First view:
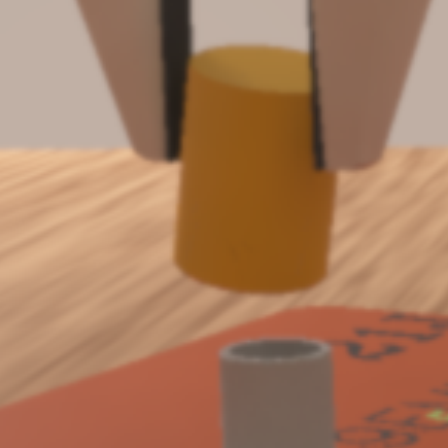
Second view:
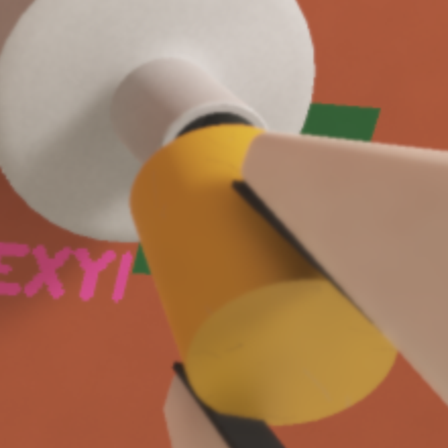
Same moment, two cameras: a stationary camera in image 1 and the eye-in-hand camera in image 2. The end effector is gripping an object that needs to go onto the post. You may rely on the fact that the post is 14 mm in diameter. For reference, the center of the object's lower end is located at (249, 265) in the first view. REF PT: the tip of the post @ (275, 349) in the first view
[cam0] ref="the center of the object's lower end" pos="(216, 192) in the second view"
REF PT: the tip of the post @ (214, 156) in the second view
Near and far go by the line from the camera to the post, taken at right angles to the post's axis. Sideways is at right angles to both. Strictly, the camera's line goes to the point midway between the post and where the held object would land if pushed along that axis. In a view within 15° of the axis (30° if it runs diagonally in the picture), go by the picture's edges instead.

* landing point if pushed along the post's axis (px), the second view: (175, 152)
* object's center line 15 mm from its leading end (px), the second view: (257, 283)
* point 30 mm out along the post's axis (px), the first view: (265, 107)
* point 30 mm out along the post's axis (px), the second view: (348, 281)

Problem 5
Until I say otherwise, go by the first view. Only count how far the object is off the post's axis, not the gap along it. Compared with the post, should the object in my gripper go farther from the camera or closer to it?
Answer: It should go farther from the camera.

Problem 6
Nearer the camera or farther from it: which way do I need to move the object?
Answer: Farther from it.

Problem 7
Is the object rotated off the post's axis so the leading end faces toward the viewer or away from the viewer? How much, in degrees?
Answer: away, 12°
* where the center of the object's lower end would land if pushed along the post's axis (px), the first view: (253, 356)
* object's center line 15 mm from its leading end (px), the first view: (261, 148)

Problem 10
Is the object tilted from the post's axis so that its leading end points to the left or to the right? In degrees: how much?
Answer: left, 8°

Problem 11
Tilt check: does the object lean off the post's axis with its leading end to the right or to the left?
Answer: left
